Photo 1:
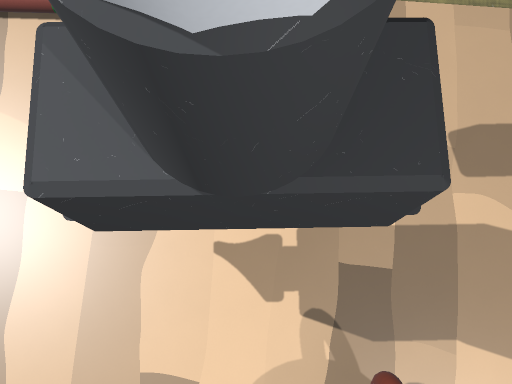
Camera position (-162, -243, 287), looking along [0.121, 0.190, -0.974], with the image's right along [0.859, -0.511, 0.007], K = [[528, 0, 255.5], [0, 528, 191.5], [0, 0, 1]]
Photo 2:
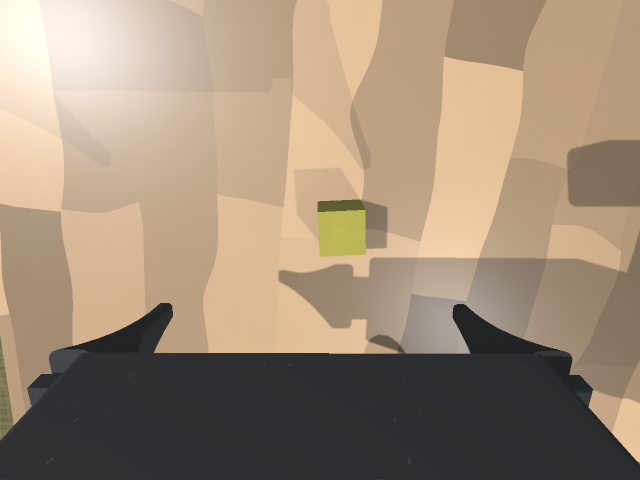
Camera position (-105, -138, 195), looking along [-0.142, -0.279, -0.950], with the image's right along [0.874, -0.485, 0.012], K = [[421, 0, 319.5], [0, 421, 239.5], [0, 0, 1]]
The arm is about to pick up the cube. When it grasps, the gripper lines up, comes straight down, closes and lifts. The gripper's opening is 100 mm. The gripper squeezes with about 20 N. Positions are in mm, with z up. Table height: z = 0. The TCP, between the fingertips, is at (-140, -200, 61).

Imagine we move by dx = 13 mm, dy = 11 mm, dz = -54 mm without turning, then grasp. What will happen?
It's held firmly, and lifts cleanly.

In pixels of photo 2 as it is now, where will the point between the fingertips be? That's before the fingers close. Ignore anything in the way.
(327, 225)

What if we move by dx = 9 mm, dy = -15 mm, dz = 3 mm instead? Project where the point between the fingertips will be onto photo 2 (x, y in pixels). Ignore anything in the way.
(356, 336)
